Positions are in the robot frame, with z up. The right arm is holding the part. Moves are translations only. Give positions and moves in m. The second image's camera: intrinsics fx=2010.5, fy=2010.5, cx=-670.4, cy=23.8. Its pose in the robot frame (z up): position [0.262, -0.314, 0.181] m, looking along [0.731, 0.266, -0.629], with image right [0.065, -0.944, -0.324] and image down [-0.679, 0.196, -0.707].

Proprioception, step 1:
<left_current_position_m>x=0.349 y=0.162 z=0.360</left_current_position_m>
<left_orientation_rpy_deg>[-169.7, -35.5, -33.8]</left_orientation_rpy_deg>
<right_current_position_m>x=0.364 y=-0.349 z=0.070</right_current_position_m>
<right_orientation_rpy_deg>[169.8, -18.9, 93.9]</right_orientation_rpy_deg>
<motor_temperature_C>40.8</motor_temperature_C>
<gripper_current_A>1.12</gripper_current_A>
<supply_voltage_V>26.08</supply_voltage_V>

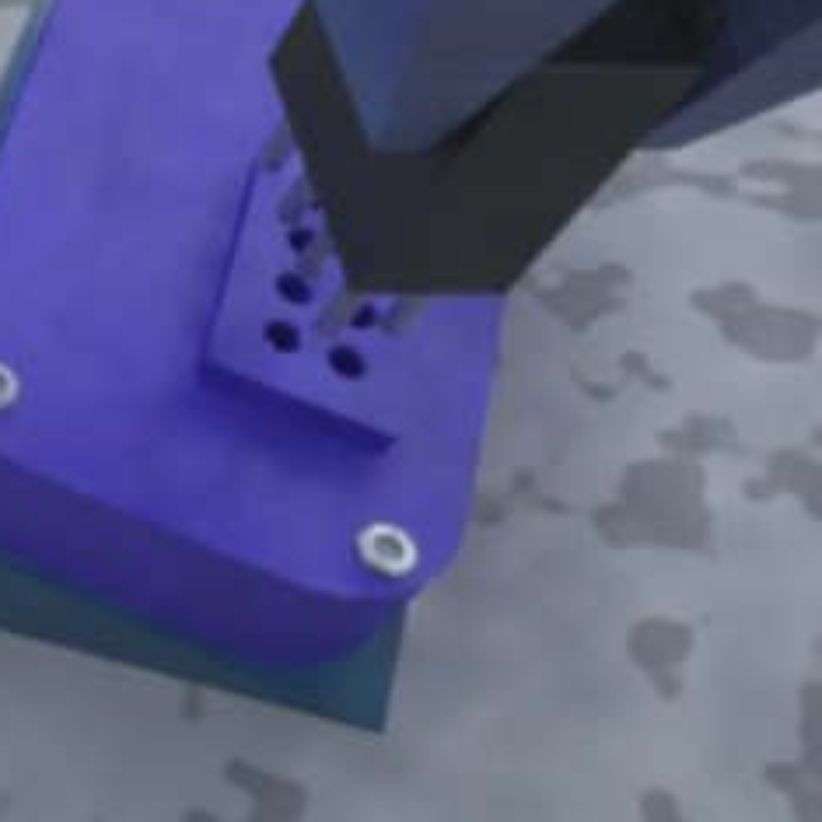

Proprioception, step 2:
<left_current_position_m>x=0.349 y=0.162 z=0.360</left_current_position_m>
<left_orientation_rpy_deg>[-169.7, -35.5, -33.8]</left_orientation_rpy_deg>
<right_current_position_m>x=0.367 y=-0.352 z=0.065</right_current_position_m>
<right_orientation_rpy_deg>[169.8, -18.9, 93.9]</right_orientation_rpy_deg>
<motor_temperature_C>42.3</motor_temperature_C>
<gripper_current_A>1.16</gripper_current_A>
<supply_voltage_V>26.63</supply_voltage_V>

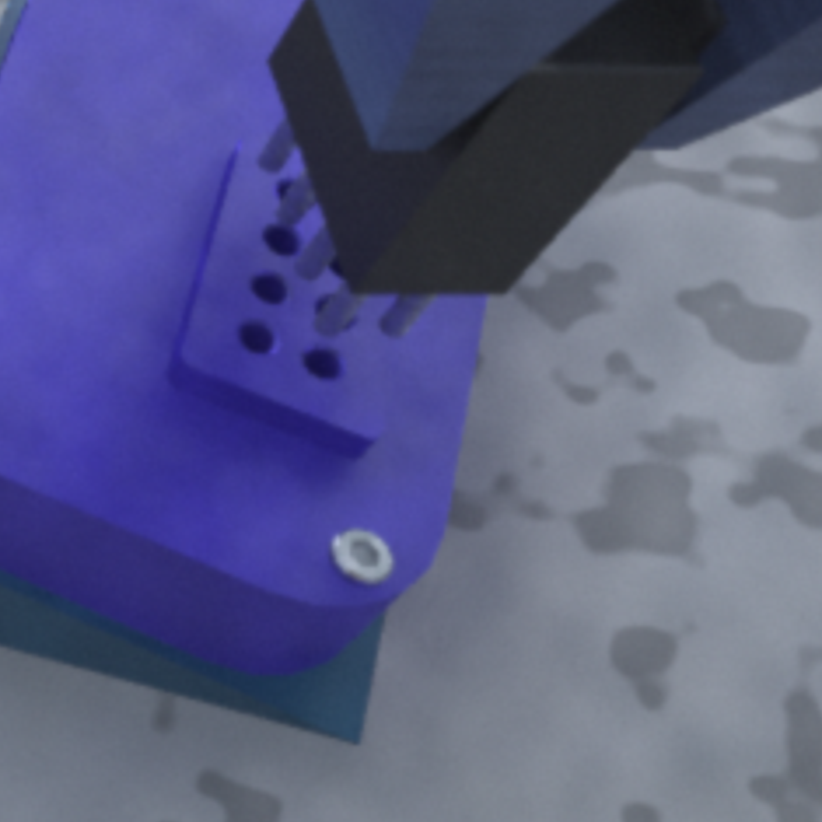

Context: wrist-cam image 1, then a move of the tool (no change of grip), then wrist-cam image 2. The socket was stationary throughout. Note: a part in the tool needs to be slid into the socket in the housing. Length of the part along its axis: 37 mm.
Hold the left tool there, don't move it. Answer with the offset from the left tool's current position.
x=0.000 y=0.000 z=0.000
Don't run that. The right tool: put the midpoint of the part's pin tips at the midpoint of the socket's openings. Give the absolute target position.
x=0.367 y=-0.351 z=0.061
